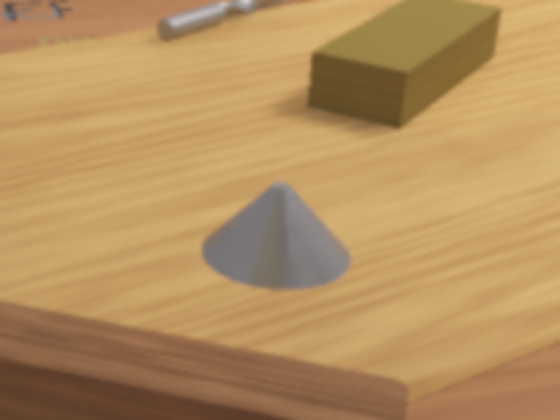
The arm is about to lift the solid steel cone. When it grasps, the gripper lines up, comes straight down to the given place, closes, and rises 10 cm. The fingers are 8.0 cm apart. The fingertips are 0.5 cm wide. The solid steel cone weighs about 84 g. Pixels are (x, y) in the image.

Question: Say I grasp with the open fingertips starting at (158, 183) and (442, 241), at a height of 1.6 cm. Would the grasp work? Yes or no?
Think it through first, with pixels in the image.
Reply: Way in: clear.
The fingers overlap it by 0.5 cm from their tips.
They meet a corner or a slope.
That's too steep for friction to hold.
Answer: No
